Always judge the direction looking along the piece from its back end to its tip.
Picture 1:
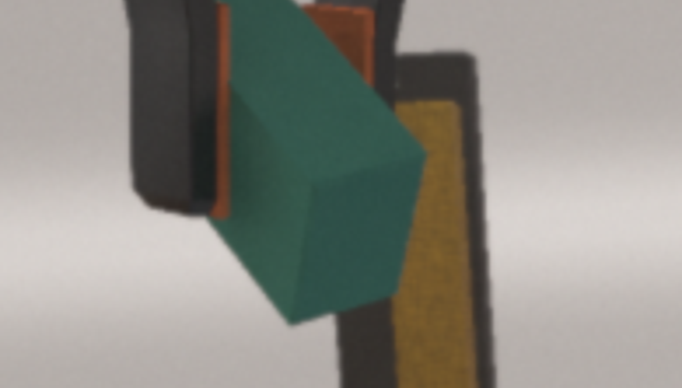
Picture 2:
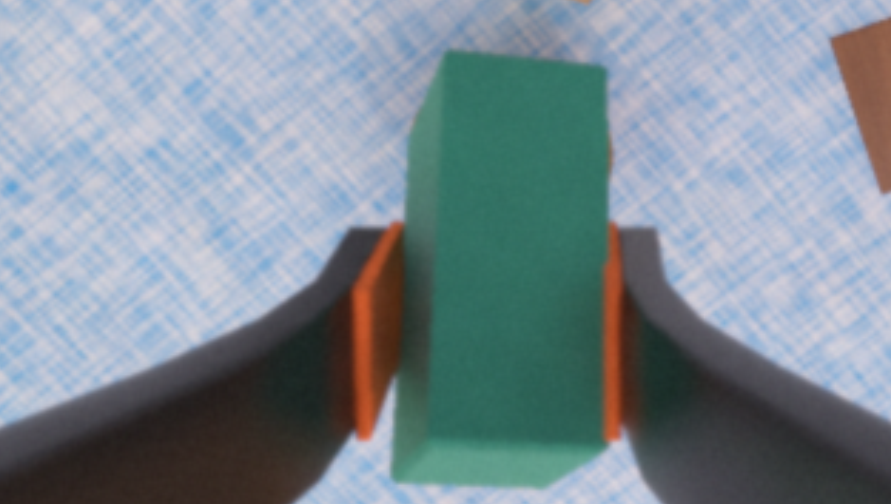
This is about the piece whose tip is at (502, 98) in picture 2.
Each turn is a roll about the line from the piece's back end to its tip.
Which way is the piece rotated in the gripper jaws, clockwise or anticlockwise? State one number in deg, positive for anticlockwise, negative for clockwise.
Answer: -15

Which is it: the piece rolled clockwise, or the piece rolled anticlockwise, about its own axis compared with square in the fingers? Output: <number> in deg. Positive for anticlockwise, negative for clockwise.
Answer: -15
